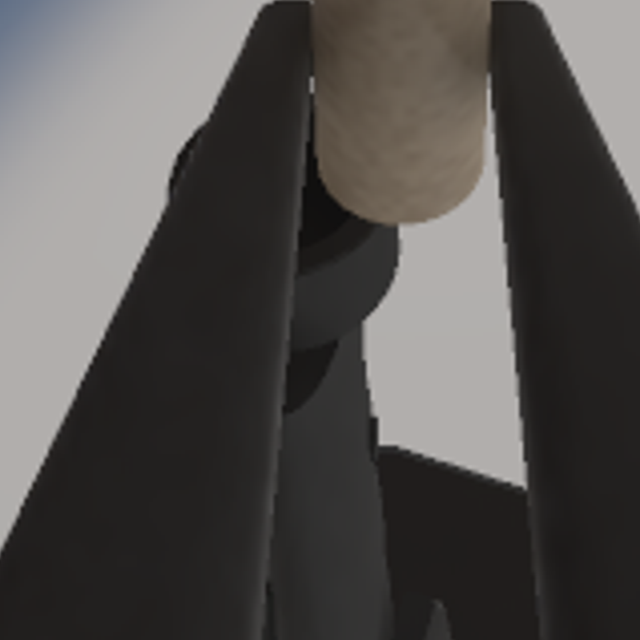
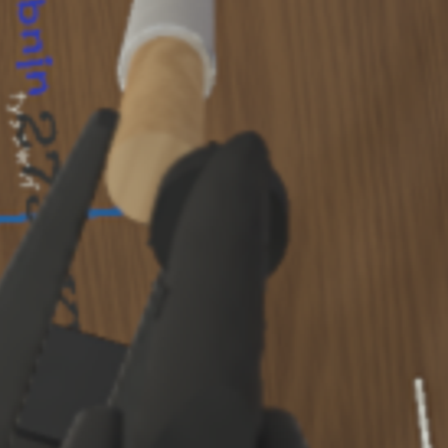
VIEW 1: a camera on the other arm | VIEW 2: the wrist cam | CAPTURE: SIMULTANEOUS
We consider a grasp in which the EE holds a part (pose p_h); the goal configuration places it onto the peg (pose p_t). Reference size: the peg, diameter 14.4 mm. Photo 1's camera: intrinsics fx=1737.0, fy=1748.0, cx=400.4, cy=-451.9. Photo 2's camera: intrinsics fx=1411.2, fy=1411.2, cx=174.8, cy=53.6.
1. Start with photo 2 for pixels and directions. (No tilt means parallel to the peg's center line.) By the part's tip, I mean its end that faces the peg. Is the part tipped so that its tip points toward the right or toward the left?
Its tip points toward the right.
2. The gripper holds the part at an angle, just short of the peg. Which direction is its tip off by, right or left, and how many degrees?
Right, 3 degrees
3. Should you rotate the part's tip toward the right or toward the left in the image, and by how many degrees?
Toward the left, 3°
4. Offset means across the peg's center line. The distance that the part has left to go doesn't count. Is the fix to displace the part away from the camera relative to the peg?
No
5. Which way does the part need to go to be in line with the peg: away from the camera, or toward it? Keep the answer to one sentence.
It needs to go toward the camera.
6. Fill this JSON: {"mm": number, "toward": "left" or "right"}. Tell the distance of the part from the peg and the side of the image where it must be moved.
{"mm": 10.0, "toward": "left"}
